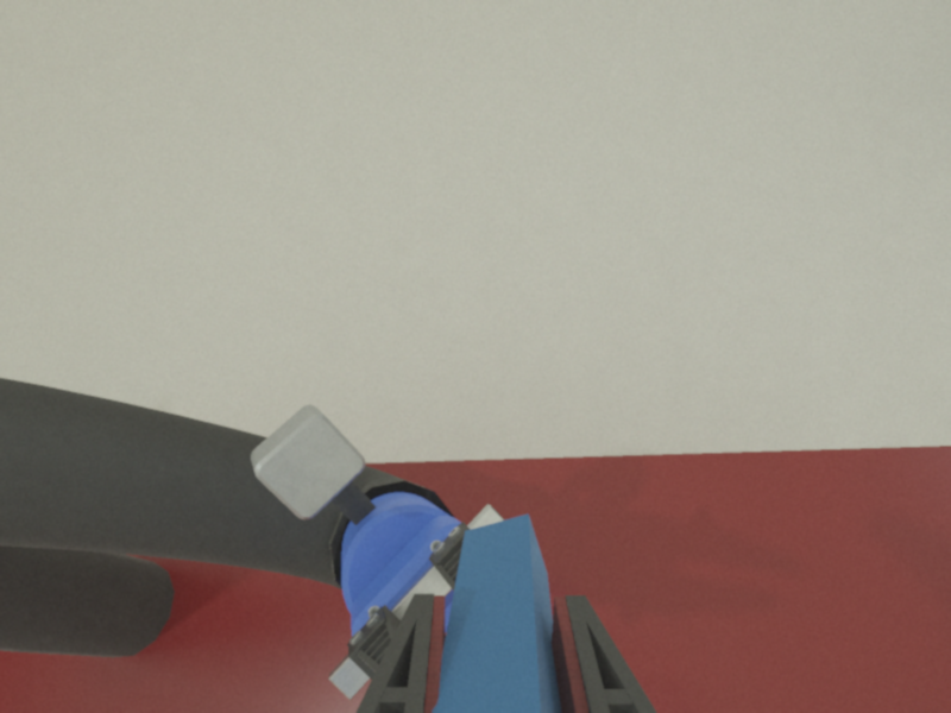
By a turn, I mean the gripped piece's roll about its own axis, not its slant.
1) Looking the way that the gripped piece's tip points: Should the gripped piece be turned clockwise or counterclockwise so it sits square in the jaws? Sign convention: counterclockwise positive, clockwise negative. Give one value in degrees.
-18
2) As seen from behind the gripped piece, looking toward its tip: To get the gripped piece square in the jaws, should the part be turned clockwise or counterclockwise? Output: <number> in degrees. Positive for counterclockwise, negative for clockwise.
-18
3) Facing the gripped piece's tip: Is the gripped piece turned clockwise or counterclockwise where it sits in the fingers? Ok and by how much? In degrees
18° clockwise
